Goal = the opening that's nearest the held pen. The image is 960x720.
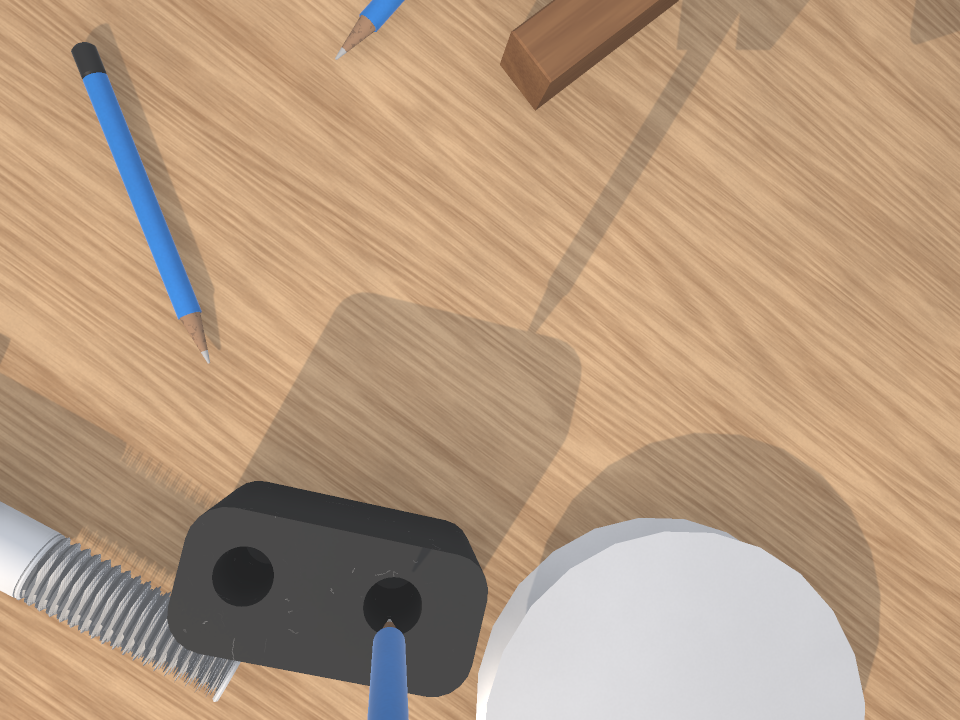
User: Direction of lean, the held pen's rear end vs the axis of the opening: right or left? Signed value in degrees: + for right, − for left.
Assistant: 0

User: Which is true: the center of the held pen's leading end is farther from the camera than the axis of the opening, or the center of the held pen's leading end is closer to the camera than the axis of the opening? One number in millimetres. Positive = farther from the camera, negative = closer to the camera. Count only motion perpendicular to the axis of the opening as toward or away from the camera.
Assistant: +0.9
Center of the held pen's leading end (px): (389, 620)
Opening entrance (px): (392, 606)
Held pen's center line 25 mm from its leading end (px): (388, 659)
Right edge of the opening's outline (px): (422, 605)
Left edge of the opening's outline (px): (363, 607)
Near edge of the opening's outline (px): (392, 577)
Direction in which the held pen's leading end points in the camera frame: [-0.11, 0.02, 0.99]
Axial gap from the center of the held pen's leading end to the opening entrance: 7.9 mm
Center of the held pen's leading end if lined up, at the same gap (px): (392, 616)
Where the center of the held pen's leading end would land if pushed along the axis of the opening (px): (389, 610)
